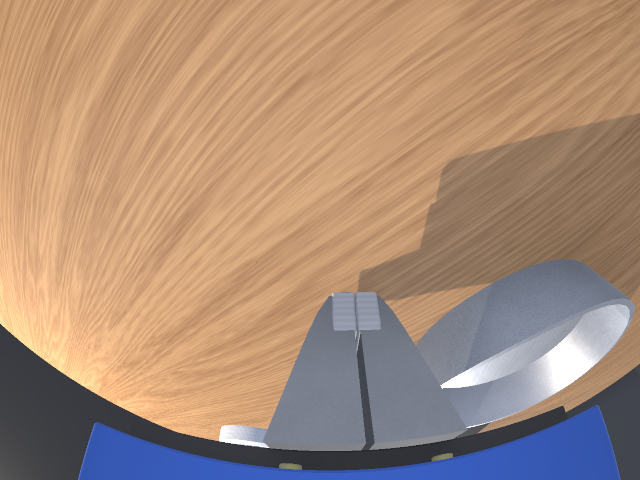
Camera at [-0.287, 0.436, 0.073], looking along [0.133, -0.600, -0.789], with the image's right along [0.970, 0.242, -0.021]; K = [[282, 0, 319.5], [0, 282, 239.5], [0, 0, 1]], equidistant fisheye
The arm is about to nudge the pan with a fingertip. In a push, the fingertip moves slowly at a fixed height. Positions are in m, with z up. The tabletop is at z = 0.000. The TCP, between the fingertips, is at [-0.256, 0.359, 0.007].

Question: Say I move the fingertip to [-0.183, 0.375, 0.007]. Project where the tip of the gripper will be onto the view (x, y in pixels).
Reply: [516, 302]

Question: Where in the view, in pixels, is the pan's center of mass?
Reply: [509, 361]

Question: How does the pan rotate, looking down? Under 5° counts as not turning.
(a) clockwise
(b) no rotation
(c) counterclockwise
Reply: a
